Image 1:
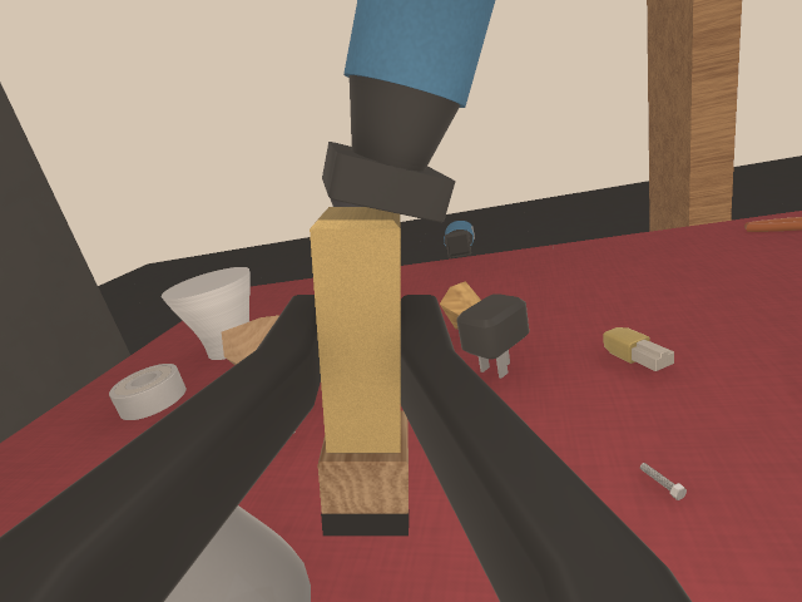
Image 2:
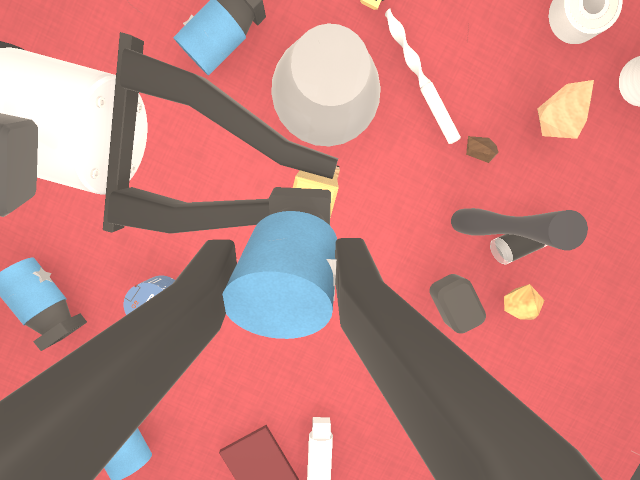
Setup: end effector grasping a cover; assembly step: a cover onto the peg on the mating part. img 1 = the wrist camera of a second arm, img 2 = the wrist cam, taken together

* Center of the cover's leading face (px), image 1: (379, 199)
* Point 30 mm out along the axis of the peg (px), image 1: (353, 67)

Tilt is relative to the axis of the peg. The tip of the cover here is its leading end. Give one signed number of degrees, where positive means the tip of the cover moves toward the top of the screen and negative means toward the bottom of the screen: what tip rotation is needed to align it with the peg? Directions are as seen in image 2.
-14

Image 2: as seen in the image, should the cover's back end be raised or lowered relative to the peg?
it should be raised.

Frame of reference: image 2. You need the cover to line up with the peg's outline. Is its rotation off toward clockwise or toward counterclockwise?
It's off toward counterclockwise.

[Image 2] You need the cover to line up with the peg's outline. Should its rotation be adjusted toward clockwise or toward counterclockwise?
It should be adjusted toward clockwise.
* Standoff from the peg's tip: 3.5 mm
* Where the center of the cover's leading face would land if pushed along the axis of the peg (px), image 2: (302, 212)
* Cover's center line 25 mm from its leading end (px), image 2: (293, 244)
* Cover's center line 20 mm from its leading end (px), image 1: (401, 104)
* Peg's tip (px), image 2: (311, 203)
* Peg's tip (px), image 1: (358, 213)
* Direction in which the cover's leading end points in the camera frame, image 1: [-0.25, 0.90, 0.35]
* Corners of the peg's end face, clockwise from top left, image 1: (328, 207), (394, 207), (393, 220), (317, 220)
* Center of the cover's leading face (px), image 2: (302, 214)

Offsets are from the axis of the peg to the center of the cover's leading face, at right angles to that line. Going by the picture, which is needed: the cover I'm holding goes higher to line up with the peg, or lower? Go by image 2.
higher

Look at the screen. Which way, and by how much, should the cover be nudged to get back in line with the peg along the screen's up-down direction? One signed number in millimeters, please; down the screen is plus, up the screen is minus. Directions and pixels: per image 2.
-4.0 mm
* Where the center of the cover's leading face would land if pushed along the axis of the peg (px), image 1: (379, 215)

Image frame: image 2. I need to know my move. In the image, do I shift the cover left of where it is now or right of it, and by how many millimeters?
Right of it, 4.0 mm

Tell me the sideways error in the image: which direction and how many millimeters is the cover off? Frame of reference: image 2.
Left, 4.0 mm

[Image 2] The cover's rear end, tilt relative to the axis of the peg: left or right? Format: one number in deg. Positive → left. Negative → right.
3

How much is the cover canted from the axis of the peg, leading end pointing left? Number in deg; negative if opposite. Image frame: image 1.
14

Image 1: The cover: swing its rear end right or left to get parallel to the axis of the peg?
Left
